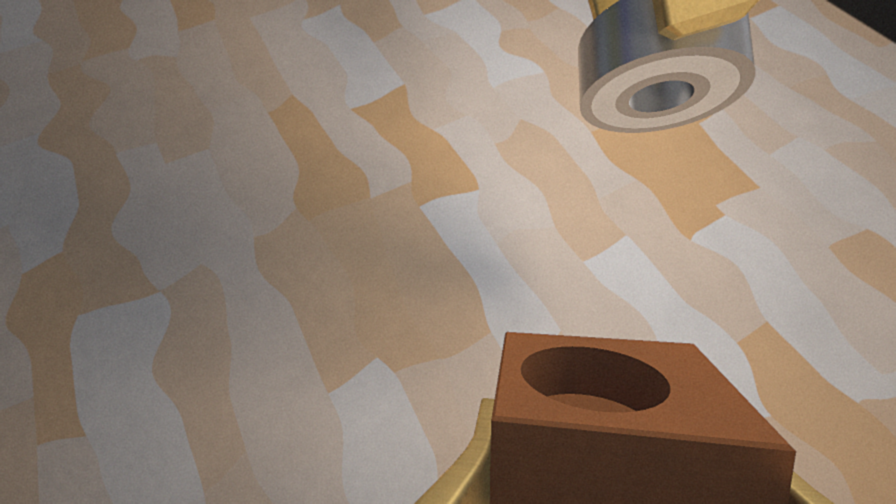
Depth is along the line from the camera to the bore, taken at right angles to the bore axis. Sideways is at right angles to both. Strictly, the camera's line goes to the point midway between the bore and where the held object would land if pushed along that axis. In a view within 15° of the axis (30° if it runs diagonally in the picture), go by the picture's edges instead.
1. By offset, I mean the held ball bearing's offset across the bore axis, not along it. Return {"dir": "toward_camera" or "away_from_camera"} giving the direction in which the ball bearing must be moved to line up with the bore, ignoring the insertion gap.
{"dir": "toward_camera"}
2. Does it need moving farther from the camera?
No.
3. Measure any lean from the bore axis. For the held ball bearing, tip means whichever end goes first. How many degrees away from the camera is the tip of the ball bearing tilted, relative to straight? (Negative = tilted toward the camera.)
-20°
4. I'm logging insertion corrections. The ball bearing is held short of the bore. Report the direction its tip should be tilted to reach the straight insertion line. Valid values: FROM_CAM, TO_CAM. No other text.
FROM_CAM
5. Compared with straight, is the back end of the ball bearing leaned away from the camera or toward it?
Away from the camera
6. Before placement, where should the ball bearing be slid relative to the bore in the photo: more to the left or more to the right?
It should be slid more to the left.
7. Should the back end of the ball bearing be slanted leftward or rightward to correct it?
It should be slanted rightward.
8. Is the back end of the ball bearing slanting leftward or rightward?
It slants leftward.
